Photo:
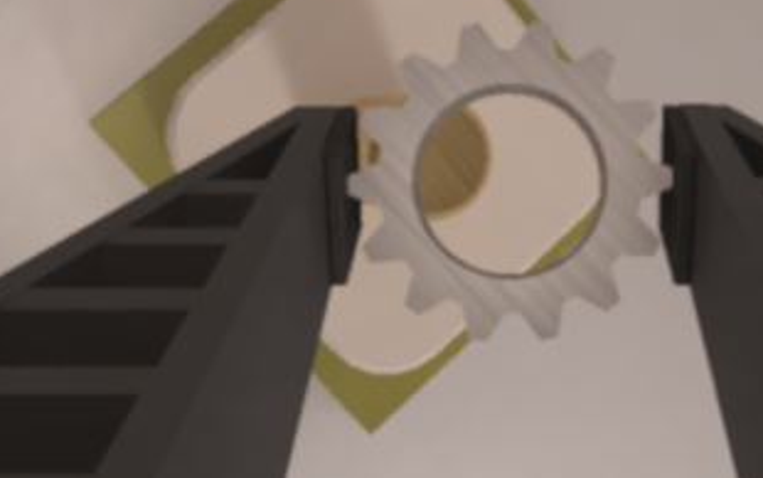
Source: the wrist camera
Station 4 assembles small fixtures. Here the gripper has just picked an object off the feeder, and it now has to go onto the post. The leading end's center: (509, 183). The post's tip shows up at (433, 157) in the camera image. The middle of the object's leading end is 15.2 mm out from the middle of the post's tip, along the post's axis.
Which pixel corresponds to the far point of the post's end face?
(486, 164)

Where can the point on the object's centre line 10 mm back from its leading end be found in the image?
(509, 181)

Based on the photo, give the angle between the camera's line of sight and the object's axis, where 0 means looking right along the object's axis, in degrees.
1

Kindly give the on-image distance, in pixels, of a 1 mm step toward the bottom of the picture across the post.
9.3

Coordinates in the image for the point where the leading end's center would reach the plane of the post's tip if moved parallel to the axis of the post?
(464, 177)

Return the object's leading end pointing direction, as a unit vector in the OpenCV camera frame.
[0.03, 0.02, 1.00]

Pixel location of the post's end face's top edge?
(440, 101)

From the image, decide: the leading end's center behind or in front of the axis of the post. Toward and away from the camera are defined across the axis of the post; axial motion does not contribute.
Behind

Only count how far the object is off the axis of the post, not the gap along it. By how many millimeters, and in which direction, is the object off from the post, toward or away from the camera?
3.8 mm away from the camera

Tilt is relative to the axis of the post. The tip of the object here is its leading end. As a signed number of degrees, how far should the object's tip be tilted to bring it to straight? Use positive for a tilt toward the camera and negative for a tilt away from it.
+19°

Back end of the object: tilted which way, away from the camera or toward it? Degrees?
Toward the camera, 19°

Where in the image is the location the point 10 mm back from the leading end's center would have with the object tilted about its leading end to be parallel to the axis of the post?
(544, 189)
